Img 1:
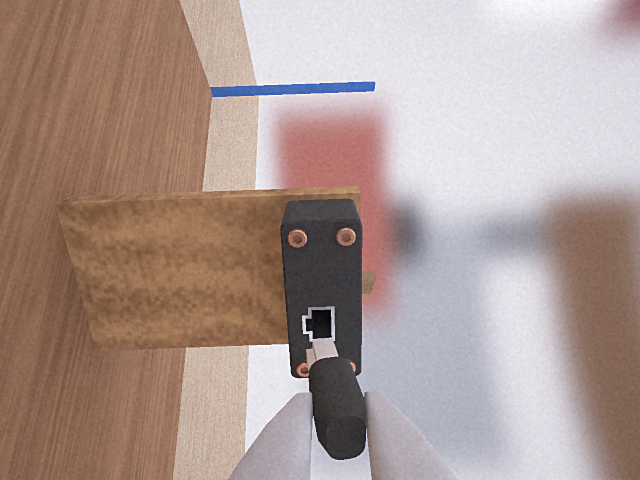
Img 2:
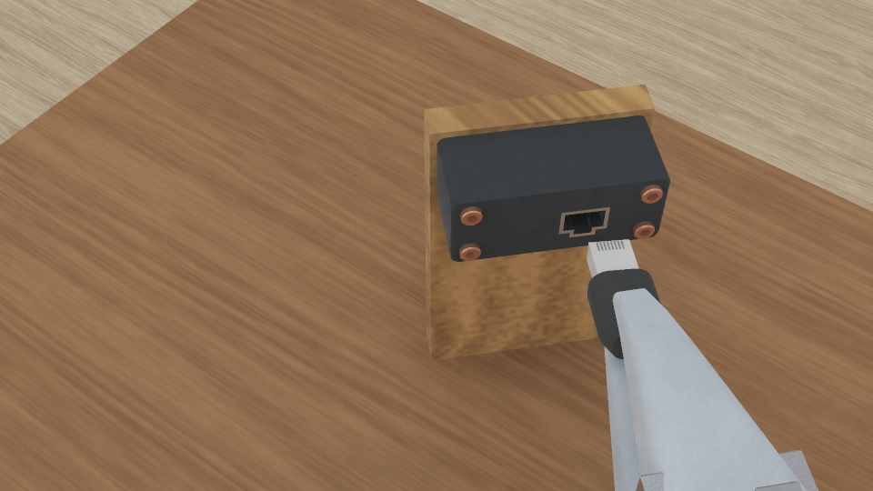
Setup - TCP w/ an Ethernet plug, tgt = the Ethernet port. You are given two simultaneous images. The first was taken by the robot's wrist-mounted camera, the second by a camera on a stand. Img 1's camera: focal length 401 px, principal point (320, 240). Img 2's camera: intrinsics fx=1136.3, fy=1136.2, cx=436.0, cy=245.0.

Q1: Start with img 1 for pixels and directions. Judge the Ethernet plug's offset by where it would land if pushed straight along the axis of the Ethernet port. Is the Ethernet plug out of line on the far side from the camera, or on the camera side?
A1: On the far side from the camera, 3.9 mm.

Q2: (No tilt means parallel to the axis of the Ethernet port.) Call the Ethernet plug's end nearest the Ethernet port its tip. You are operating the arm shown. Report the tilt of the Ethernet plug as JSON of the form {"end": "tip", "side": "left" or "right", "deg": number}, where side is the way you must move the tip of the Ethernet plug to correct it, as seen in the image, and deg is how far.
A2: {"end": "tip", "side": "right", "deg": 8.0}

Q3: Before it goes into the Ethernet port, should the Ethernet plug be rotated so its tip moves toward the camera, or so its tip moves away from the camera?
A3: It should be rotated so its tip moves toward the camera.

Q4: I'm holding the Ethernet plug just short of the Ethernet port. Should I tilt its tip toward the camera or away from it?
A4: Toward the camera.

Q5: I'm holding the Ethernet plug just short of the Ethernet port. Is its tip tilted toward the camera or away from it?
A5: Away from the camera.
